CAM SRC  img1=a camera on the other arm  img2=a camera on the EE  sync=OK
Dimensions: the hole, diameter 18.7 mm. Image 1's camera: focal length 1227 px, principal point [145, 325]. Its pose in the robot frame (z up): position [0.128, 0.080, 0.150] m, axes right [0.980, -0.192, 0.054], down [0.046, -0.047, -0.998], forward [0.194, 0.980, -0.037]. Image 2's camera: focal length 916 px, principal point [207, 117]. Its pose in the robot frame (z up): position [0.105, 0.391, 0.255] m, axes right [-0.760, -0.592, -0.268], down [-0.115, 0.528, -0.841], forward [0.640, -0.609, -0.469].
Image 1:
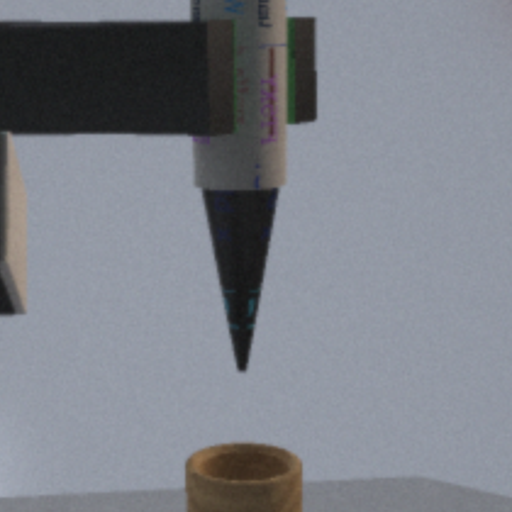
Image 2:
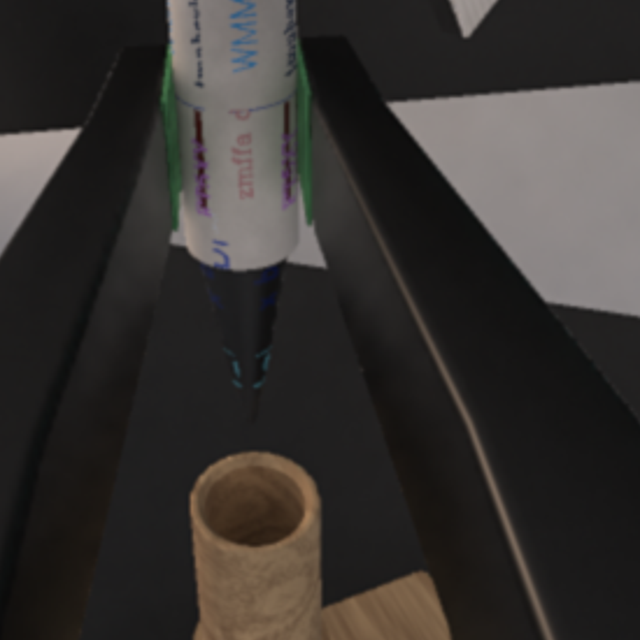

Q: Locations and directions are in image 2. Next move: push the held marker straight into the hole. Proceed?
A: Yes. It's lined up and straight, so push it straight in.
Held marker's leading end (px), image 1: [242, 370]
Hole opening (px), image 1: [243, 461]
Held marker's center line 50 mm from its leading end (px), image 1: [239, 118]
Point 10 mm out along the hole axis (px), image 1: [243, 415]
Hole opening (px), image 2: [254, 499]
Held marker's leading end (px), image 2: [250, 419]
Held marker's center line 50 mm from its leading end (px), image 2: [239, 167]
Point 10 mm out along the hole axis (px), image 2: [252, 458]
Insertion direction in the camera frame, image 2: [0.06, 0.91, 0.42]
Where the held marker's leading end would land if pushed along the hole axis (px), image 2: [254, 500]
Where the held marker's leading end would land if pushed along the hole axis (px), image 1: [242, 461]
